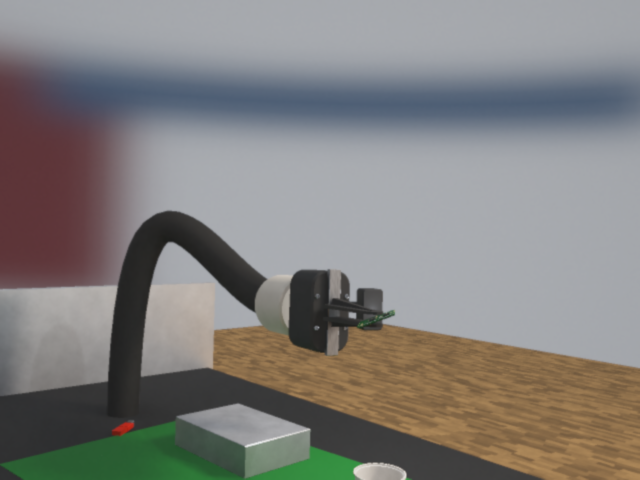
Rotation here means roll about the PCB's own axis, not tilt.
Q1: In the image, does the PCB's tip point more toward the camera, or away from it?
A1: toward
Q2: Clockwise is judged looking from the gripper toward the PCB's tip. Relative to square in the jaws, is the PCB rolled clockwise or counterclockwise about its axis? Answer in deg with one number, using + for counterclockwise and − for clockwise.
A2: -22
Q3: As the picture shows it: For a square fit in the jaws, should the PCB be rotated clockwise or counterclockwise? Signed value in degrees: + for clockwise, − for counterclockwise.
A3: +22
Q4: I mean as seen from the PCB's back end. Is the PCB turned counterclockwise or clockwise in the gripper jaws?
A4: clockwise
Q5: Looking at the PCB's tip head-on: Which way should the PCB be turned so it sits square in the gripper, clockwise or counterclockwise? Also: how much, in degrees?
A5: 22 deg clockwise
